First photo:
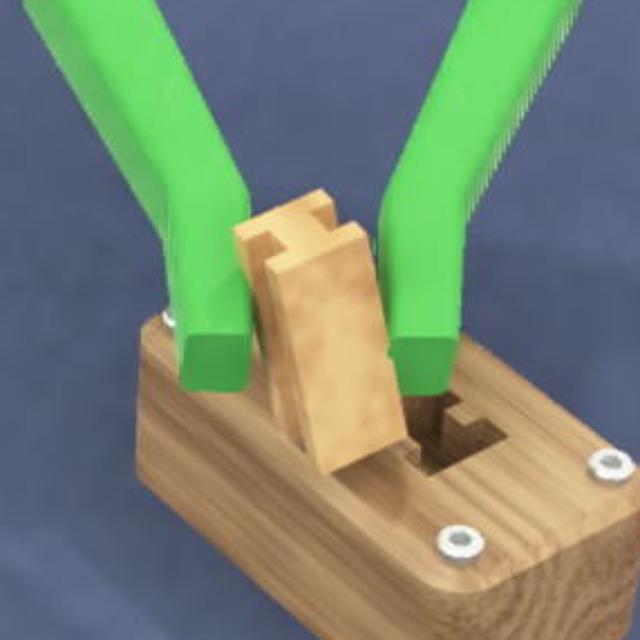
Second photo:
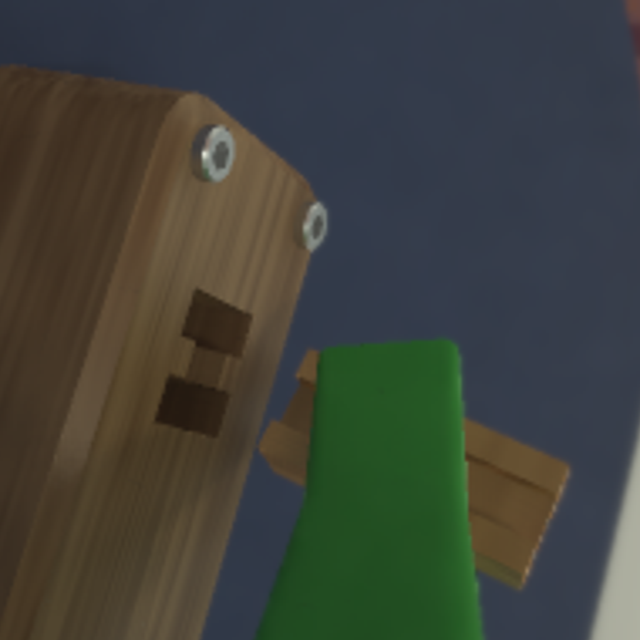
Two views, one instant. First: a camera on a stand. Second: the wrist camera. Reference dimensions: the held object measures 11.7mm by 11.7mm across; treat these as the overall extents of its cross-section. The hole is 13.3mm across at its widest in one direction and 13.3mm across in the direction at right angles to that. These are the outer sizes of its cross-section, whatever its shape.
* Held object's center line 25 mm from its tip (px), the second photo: [503, 510]
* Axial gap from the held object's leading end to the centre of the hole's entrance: 4 mm
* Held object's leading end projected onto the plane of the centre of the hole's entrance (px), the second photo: [256, 403]
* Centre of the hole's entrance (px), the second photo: [206, 365]
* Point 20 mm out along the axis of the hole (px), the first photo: [447, 297]

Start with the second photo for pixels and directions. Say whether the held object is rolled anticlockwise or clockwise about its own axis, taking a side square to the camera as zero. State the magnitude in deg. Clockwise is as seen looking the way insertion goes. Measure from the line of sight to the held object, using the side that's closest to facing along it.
Clockwise, 11°

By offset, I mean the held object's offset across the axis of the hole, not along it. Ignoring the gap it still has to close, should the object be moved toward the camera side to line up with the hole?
Yes

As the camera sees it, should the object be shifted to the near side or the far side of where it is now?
the near side
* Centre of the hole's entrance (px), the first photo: [432, 428]
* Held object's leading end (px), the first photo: [342, 432]
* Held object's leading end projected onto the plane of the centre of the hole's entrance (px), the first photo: [339, 460]

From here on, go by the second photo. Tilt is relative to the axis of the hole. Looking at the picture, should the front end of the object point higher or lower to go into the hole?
lower

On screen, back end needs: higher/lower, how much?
Higher, 10°
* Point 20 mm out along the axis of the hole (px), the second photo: [389, 411]

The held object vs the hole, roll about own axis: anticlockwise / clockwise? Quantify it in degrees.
Clockwise, 12°
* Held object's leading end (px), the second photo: [291, 412]

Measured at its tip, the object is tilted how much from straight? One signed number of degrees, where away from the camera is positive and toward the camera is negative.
-10°

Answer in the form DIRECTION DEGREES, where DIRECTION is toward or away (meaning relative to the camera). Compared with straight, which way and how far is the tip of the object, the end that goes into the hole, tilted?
toward 10

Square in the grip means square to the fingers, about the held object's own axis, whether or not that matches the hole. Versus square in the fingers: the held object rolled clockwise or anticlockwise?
Anticlockwise
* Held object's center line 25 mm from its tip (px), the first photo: [305, 263]
